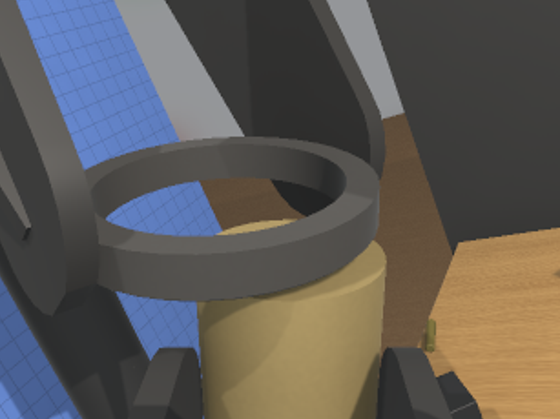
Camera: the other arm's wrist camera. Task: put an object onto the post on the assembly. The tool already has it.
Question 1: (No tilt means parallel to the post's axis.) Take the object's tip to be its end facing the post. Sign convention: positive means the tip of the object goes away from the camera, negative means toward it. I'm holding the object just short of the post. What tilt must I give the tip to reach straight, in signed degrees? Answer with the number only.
-3
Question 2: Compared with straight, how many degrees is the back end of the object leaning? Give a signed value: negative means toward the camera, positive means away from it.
-3°
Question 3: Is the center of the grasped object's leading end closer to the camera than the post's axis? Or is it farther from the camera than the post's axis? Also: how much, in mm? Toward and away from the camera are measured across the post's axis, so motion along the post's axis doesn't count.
Farther, 6 mm
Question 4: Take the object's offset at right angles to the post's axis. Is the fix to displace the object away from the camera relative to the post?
No
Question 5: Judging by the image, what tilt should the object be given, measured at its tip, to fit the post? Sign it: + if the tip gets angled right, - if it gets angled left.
-2°
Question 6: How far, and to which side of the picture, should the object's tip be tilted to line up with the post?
2° to the left
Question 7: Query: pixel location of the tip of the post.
(290, 254)
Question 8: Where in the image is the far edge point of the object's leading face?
(228, 169)
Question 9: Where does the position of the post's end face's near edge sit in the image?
(297, 301)
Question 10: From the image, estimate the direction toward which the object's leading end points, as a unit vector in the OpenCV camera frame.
[0.03, 0.91, 0.40]
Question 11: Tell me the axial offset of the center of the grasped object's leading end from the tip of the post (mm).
2 mm
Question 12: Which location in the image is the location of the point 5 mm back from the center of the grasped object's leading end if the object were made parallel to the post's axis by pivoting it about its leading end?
(221, 181)
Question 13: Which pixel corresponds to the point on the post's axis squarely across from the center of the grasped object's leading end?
(290, 237)
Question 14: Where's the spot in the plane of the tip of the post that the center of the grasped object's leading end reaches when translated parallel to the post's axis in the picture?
(224, 235)
